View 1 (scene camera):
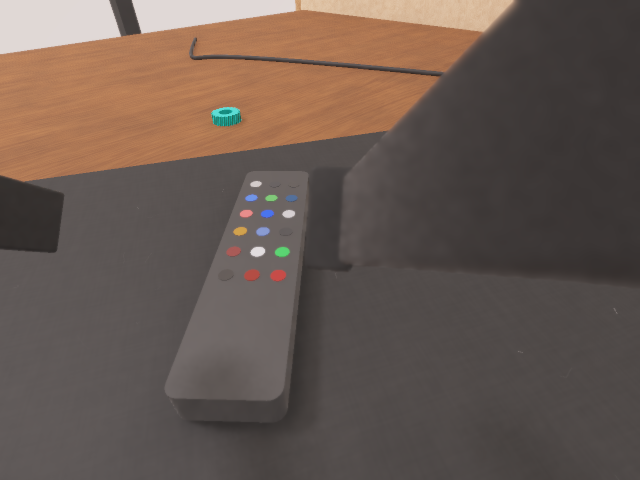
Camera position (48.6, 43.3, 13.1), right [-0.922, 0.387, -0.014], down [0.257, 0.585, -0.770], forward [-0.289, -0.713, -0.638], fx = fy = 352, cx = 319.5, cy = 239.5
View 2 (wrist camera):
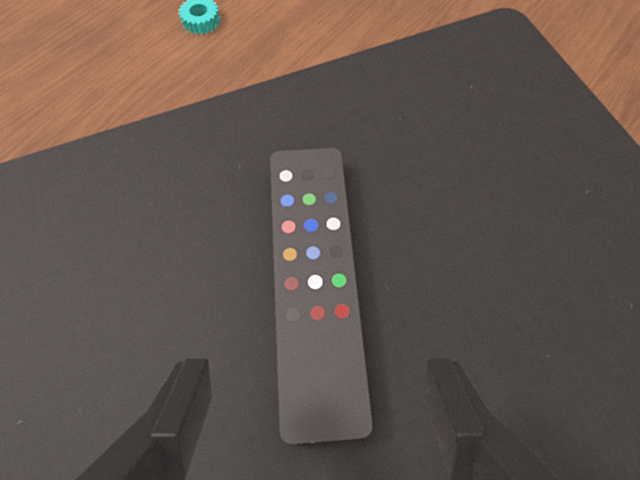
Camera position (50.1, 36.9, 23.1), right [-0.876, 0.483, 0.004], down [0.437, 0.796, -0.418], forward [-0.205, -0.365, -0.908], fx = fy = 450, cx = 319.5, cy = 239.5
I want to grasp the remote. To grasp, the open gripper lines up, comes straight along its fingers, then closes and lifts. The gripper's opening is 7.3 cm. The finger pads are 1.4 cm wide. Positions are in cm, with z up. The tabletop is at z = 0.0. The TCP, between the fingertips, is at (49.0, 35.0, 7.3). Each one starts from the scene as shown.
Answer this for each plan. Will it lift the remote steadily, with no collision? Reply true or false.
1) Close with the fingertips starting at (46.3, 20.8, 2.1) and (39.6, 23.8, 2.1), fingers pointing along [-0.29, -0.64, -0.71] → false
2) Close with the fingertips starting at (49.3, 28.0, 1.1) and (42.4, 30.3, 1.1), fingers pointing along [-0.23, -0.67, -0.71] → true
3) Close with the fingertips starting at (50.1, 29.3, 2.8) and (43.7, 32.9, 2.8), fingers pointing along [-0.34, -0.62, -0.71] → false
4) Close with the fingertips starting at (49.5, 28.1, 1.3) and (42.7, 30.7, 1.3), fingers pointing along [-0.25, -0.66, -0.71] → true
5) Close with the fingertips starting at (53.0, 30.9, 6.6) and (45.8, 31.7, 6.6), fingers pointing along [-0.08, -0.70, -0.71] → false
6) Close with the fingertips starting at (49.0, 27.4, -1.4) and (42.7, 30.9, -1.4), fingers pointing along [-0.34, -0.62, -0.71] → false
